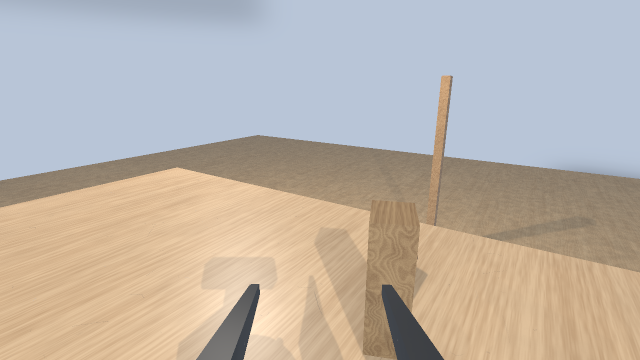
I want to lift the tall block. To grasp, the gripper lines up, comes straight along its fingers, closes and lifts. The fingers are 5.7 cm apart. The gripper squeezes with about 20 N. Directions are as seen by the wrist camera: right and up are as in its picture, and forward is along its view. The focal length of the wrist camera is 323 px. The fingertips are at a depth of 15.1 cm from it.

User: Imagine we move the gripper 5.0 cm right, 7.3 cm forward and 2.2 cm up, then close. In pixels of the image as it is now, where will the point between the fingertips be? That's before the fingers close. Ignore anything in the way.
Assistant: [392, 221]

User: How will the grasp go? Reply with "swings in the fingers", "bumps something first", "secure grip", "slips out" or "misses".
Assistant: secure grip
